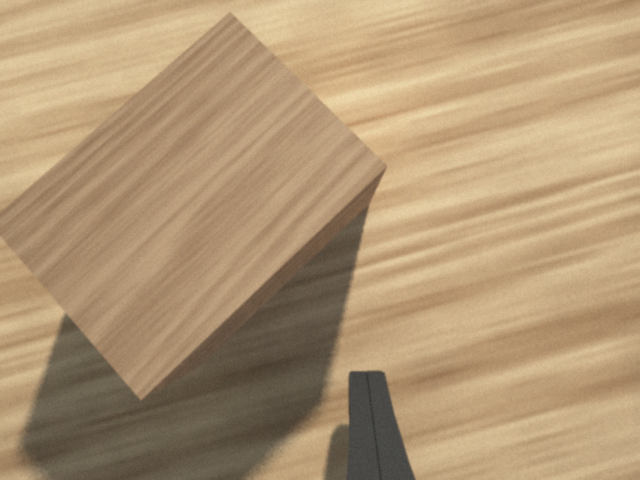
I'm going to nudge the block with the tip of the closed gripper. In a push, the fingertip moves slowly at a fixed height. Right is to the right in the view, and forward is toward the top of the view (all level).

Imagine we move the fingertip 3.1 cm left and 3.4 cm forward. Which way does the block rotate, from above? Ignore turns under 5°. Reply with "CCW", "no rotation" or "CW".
no rotation
